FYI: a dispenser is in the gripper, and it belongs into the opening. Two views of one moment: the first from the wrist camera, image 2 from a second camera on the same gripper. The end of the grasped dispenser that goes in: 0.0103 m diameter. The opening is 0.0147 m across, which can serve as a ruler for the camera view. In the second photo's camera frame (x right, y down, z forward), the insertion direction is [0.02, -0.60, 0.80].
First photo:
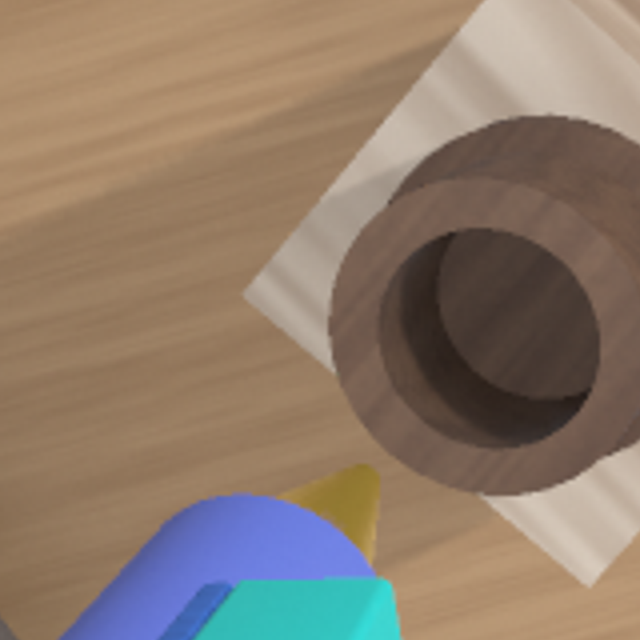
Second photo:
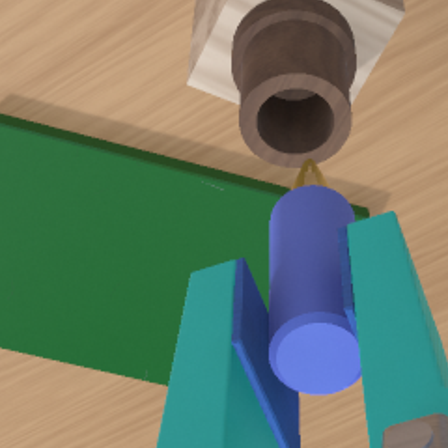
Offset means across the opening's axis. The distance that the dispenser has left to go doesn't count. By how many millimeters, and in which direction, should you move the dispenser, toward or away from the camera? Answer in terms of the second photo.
6 mm away from the camera
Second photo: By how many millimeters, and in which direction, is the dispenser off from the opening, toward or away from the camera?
6 mm toward the camera
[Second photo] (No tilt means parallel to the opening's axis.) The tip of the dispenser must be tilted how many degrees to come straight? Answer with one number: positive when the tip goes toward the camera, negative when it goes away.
+8.6°
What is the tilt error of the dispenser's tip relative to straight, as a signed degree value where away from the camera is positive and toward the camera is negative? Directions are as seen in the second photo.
+8.6°
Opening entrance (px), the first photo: (489, 340)
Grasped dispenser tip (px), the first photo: (363, 479)
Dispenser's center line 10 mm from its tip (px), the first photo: (316, 540)
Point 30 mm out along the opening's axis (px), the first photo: (388, 423)
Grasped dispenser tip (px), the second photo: (309, 164)
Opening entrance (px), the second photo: (295, 122)
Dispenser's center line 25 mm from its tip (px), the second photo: (313, 237)
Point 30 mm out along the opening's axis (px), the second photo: (297, 220)
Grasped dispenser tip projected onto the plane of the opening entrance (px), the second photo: (306, 95)
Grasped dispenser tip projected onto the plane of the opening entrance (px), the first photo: (439, 412)
